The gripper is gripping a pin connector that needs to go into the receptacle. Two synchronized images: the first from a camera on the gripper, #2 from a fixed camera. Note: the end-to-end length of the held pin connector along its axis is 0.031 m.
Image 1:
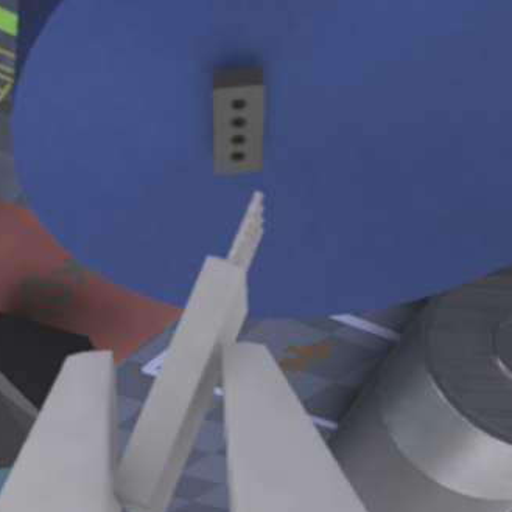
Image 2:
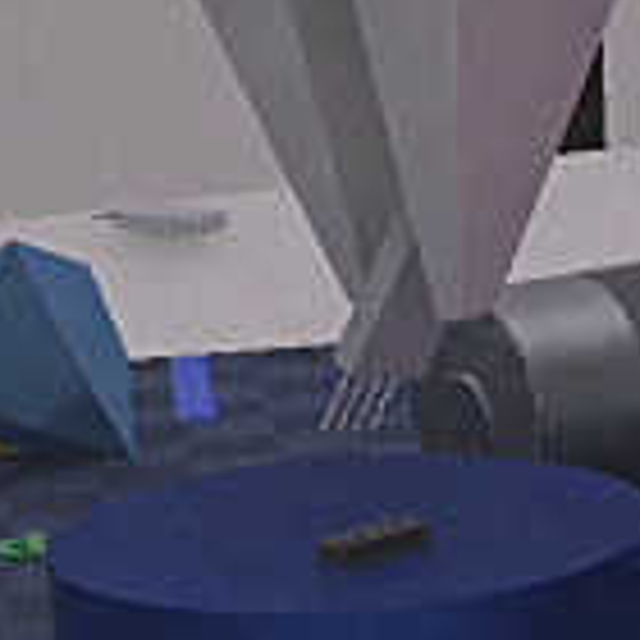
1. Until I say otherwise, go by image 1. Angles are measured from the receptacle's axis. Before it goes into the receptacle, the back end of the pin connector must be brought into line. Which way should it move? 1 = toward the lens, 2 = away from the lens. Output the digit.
1

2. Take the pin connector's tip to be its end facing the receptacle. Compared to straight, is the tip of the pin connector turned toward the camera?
Yes

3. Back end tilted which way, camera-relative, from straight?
Away from the camera.

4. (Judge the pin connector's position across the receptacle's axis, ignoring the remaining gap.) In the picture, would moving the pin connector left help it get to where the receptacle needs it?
Yes

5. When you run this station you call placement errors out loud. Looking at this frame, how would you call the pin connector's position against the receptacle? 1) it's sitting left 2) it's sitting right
2

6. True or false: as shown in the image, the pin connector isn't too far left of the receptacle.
True

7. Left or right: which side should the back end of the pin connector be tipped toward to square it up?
Right

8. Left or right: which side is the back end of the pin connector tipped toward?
Left

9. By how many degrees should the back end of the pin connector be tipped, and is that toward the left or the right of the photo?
26°, toward the right.

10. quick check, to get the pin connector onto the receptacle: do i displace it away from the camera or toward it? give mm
away from the camera, 1 mm

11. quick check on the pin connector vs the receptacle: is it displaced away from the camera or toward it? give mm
toward the camera, 1 mm
